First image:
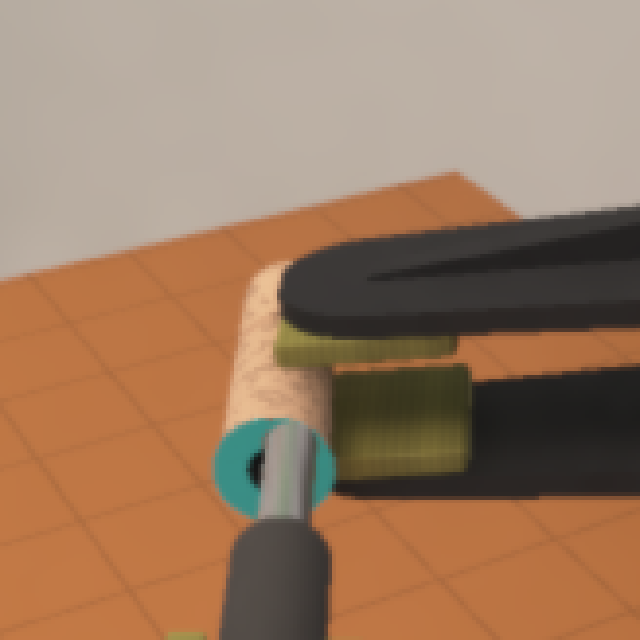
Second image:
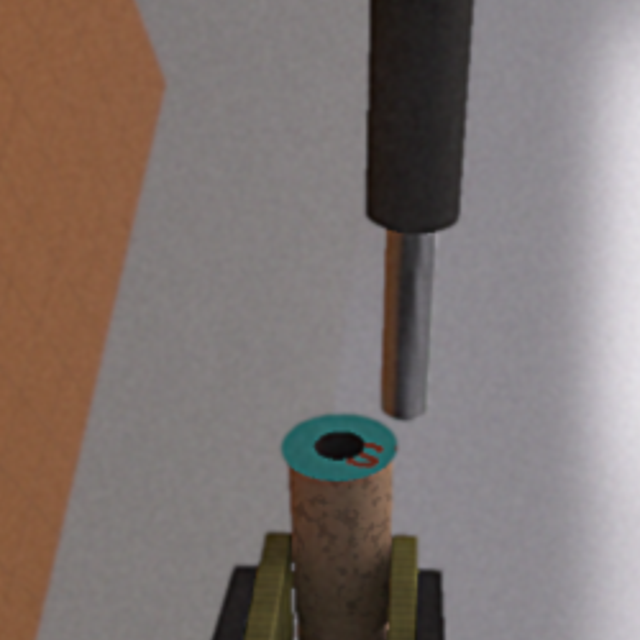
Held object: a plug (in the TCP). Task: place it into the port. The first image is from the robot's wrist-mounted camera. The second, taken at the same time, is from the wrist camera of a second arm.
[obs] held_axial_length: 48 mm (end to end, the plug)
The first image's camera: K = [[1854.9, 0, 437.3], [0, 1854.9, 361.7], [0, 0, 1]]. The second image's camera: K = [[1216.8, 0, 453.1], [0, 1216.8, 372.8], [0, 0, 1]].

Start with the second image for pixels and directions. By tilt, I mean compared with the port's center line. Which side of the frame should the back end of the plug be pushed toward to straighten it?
Left

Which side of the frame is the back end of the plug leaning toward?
Right

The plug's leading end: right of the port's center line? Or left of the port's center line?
right

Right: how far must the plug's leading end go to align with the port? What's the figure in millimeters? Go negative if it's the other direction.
-5.4

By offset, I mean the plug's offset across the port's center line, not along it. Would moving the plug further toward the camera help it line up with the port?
No

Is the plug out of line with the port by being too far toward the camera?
Yes
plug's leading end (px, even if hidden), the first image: [292, 441]
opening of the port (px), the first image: [273, 470]
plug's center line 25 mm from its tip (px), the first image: [275, 614]
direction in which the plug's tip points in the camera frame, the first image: [-0.02, -0.43, 0.90]
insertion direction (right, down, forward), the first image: [-0.02, -0.46, 0.89]
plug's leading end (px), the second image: [403, 412]
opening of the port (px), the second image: [339, 445]
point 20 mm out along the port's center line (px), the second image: [334, 236]
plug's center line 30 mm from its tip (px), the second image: [419, 55]
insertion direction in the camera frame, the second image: [-0.03, 0.85, 0.53]
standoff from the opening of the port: 5.3 mm
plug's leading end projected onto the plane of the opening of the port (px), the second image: [403, 464]
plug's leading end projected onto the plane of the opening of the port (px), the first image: [295, 409]
